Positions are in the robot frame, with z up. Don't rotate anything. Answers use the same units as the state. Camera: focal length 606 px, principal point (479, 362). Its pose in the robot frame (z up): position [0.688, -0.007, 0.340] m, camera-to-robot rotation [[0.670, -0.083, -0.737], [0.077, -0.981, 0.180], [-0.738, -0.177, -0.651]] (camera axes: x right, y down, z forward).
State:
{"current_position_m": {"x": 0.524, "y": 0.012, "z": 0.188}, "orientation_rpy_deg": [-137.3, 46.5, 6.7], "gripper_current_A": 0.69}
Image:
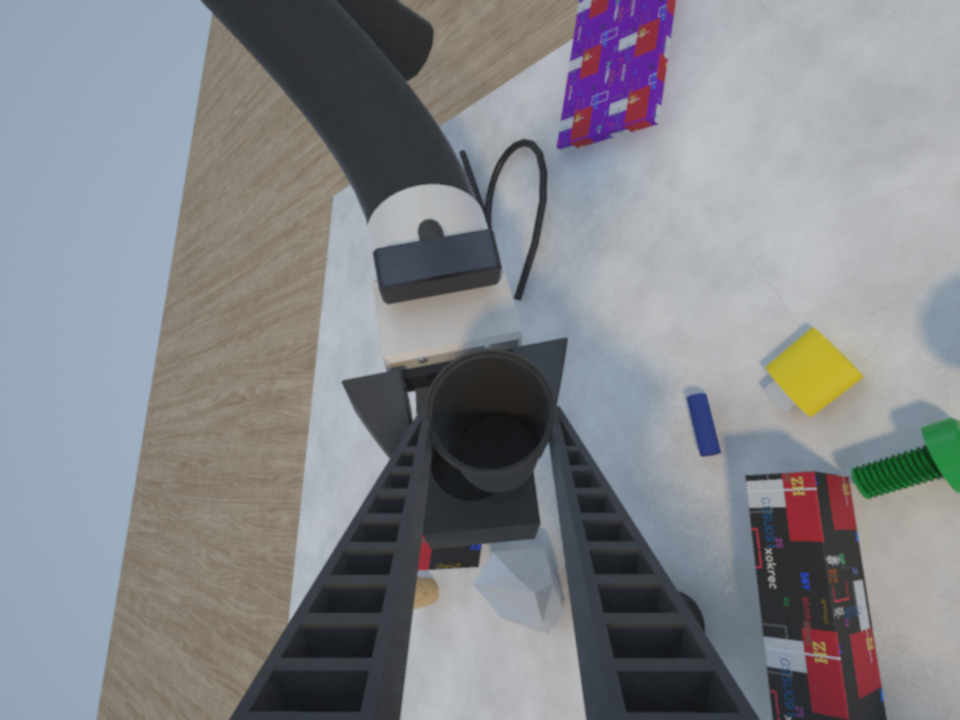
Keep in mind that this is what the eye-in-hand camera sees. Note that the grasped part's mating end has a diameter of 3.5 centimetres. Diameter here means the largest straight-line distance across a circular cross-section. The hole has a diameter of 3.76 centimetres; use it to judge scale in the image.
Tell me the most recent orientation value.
[-137.3, 46.5, 6.7]
